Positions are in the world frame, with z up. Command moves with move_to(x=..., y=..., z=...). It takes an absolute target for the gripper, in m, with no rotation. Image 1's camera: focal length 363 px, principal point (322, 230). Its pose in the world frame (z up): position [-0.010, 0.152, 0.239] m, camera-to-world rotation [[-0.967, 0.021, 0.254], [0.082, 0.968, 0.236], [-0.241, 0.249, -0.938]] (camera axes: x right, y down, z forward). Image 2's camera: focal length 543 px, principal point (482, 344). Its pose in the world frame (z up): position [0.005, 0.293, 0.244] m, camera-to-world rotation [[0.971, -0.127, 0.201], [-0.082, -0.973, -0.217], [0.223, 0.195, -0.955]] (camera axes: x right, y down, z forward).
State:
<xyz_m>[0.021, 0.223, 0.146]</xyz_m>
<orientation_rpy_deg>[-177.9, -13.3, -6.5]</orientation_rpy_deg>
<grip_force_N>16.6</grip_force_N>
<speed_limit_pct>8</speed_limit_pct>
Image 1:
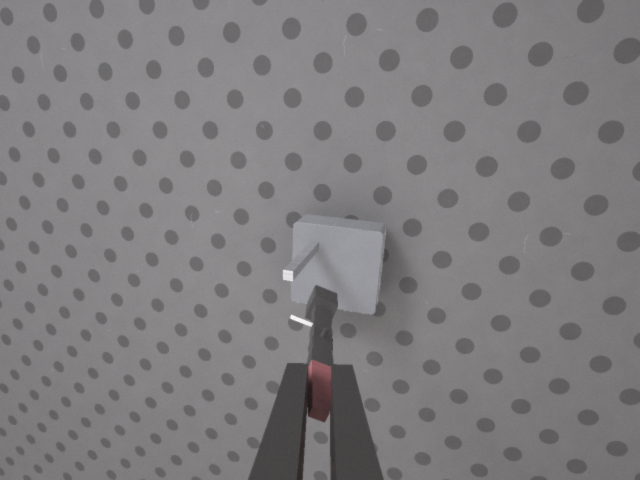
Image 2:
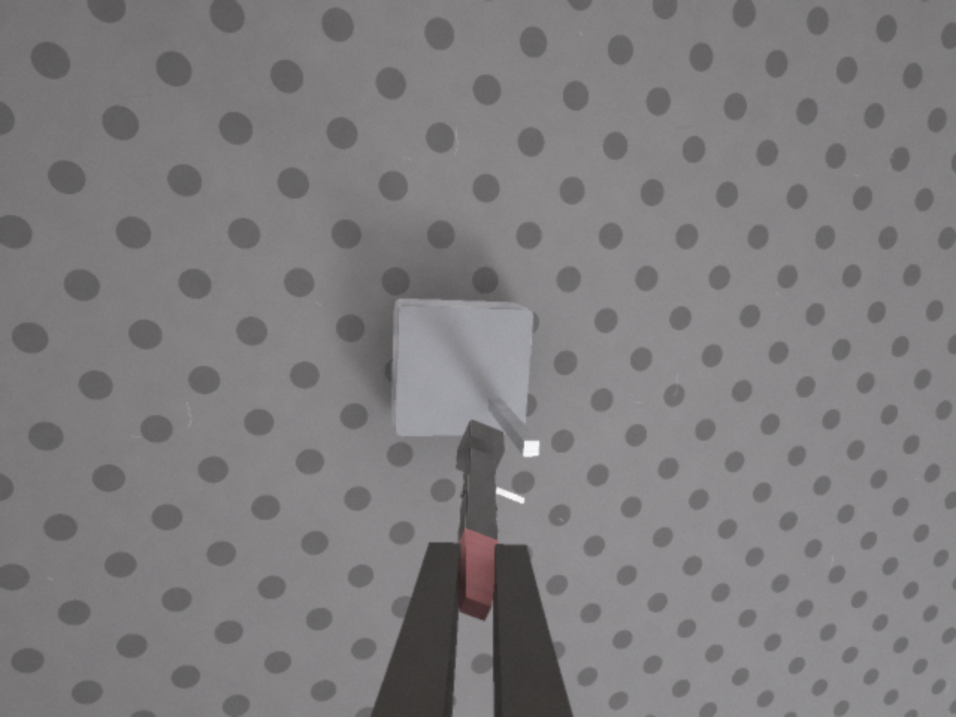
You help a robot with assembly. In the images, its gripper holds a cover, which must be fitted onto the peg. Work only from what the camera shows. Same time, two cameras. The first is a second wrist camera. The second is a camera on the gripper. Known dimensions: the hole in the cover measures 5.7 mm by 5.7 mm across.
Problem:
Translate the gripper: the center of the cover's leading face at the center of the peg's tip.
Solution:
move_to(x=0.040, y=0.214, z=0.139)
